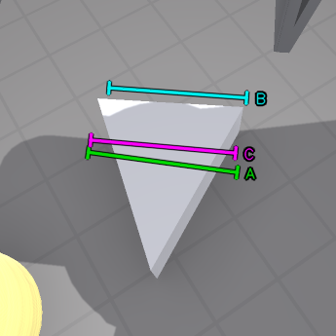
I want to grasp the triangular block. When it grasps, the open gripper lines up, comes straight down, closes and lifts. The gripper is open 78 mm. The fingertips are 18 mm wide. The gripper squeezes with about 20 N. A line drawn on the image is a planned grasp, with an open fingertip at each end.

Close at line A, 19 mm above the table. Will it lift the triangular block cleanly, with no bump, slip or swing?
Yes
